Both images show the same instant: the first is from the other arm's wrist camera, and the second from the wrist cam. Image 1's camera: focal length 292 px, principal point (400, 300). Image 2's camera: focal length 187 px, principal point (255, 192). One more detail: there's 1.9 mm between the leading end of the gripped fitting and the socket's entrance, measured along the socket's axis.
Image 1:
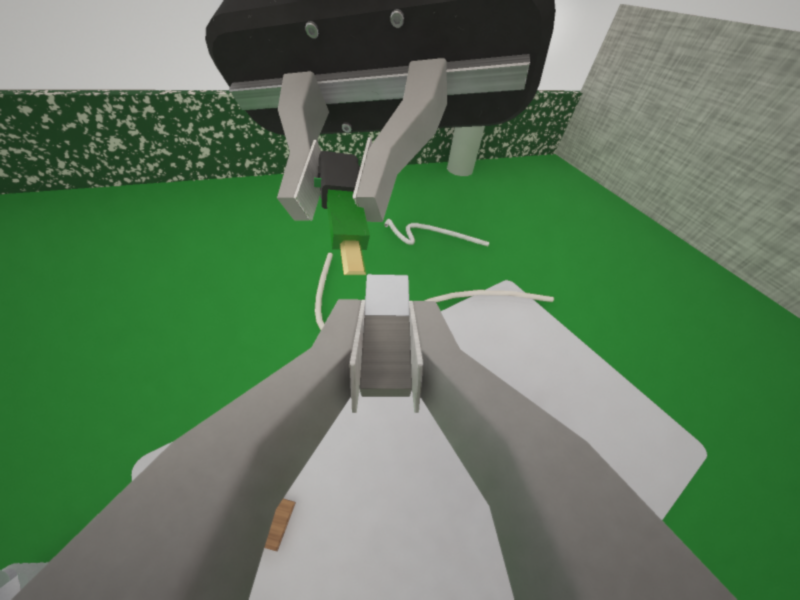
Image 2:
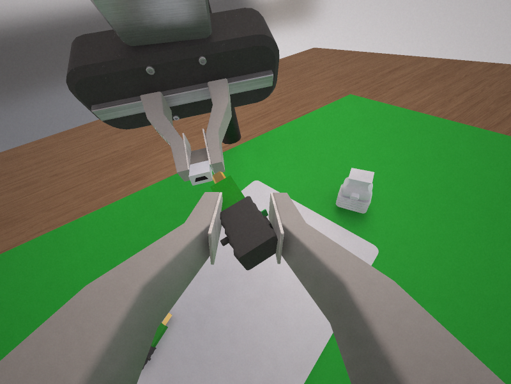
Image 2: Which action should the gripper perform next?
Tilt the gripped fitting's back end 10.9° left and 3.4° away from the camera, pivoting on its tip. Roll it 11.6° clockwise, as seen from its back end. Shift the gripped fitting 8.7 mm left and 3.8 mm away from the camera. Then slide it straight in.
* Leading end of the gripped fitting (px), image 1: (355, 272)
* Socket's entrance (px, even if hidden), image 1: (387, 281)
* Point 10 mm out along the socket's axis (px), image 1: (387, 257)
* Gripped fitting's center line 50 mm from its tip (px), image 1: (339, 173)
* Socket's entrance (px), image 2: (201, 178)
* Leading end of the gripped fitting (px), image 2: (216, 174)
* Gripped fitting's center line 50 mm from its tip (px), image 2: (252, 238)
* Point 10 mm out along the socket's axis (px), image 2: (201, 189)
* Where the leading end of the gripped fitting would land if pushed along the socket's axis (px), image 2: (216, 172)
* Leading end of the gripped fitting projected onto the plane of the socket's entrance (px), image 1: (355, 277)
